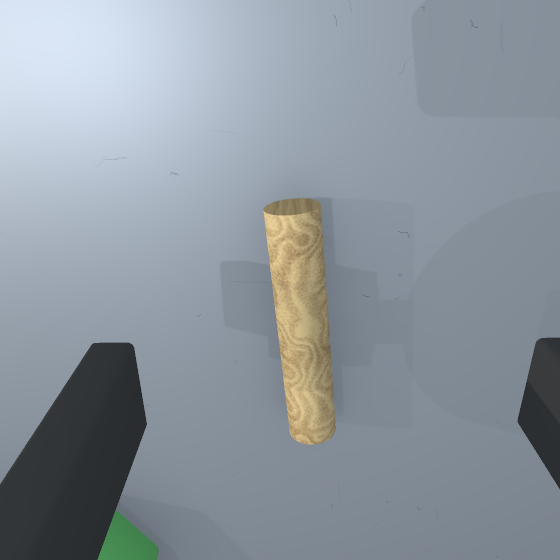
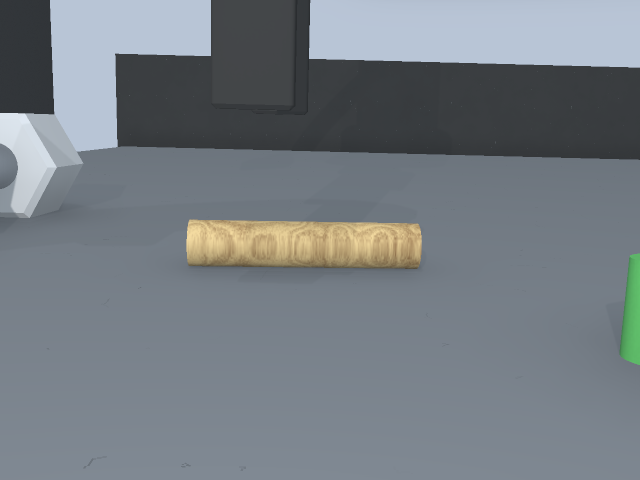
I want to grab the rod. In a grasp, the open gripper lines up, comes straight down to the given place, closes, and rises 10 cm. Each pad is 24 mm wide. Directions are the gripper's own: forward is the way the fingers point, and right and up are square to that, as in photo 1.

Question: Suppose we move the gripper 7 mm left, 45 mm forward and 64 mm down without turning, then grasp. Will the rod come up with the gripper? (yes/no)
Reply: no

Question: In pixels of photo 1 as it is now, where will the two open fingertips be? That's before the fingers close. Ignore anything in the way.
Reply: [179, 452] and [417, 450]

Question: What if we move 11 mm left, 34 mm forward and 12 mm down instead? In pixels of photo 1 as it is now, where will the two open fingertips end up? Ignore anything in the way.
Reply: [141, 346] and [429, 343]
